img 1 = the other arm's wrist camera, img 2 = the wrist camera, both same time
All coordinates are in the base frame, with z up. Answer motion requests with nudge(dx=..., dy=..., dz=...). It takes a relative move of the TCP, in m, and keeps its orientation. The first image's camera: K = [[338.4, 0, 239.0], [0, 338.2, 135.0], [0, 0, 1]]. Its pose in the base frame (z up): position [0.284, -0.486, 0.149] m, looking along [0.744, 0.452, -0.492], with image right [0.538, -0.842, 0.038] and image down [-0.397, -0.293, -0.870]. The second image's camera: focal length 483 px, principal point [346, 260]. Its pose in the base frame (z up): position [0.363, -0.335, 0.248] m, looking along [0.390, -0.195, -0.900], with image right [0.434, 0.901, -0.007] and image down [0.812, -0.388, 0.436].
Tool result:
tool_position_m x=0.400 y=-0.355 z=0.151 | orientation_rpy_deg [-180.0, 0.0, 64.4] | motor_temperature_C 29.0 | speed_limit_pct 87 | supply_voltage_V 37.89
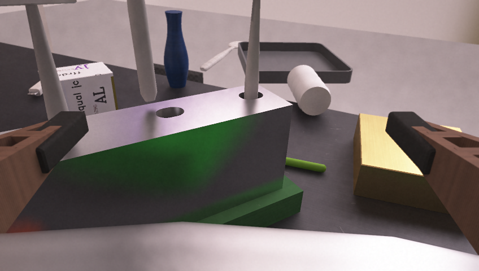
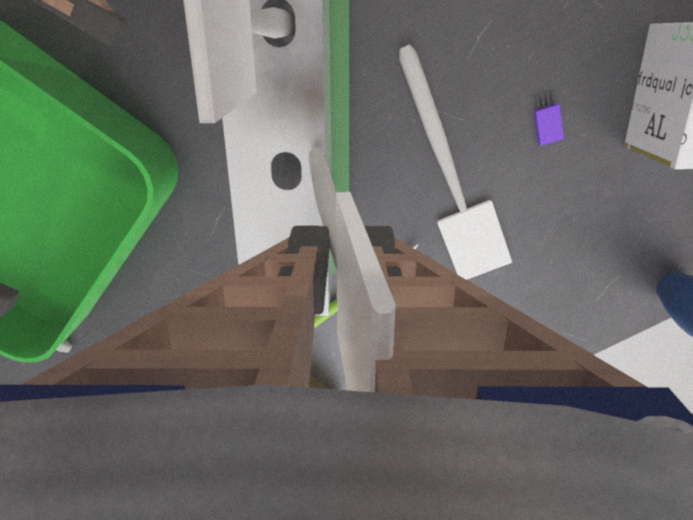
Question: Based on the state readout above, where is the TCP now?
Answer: x=0.400 y=-0.355 z=0.151
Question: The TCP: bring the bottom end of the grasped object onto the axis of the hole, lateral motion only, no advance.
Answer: nudge(dx=0.001, dy=-0.013, dz=0.000)
